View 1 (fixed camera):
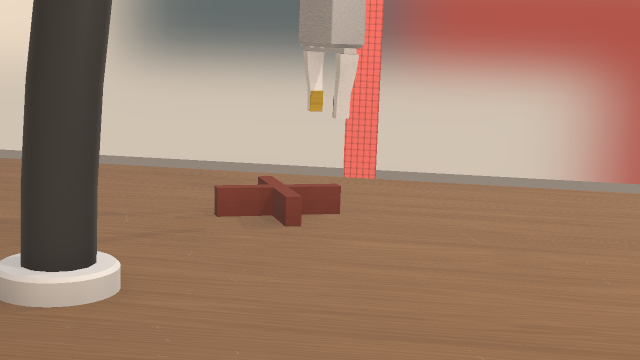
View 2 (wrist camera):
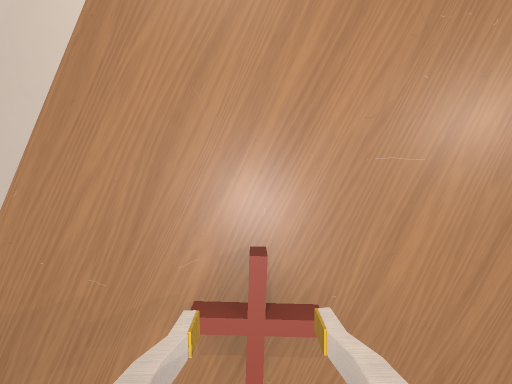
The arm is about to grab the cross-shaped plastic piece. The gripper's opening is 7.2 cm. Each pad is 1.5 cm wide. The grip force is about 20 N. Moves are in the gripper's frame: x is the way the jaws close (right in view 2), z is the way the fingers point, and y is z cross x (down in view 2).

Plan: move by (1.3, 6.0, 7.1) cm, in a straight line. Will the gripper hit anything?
No.
